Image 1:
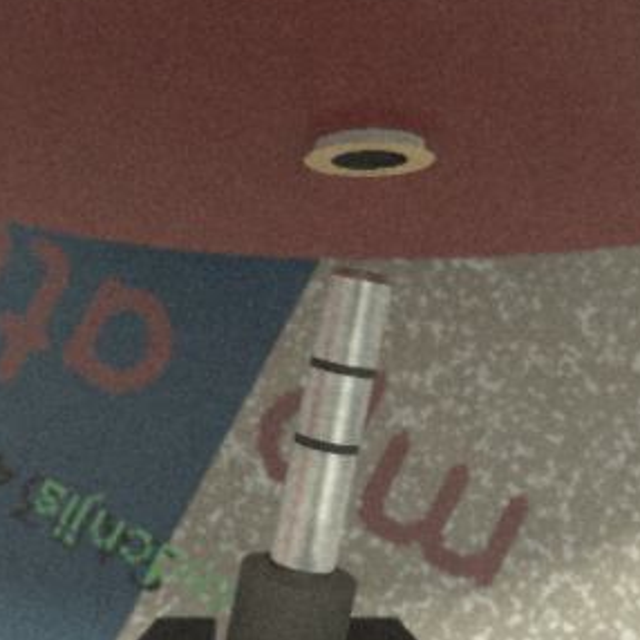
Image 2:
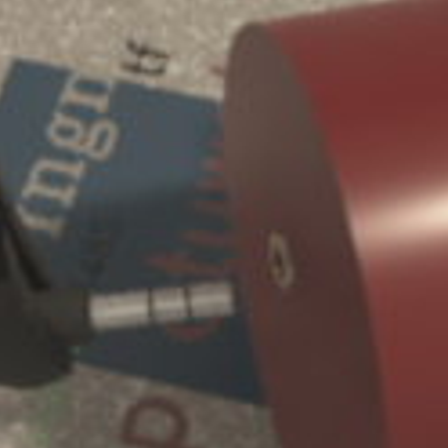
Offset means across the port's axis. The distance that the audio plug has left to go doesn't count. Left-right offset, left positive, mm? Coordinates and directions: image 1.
0.7 mm
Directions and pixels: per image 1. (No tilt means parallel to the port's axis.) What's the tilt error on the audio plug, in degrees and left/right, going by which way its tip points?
12.3° right
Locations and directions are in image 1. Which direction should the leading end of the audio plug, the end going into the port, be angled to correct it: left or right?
left
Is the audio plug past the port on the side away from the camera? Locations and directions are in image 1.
Yes
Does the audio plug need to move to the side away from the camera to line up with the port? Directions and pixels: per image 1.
No
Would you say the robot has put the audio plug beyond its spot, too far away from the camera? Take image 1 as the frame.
Yes
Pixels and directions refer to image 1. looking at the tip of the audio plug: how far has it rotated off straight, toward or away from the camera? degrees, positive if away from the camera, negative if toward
-9.4°
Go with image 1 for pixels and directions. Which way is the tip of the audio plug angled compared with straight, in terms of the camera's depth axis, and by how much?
Toward the camera, 9.4°
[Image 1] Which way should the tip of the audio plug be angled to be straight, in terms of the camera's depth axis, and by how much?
Away from the camera, 9.4°
